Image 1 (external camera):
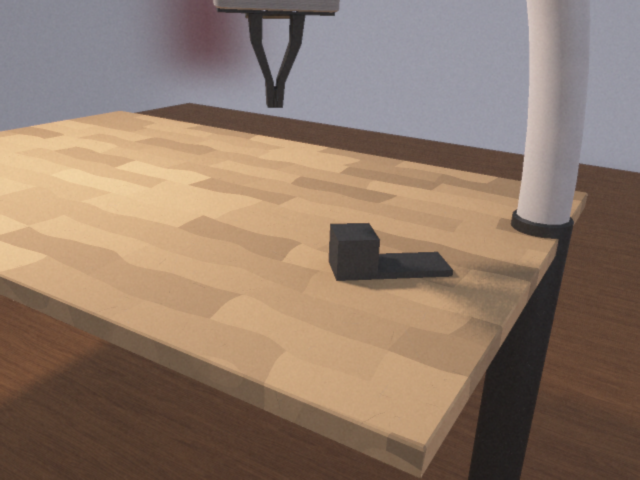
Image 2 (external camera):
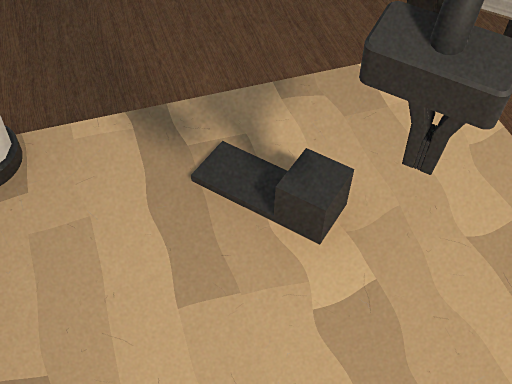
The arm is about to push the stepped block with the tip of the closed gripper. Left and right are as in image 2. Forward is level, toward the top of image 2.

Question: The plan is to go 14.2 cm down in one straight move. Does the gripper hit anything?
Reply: No.
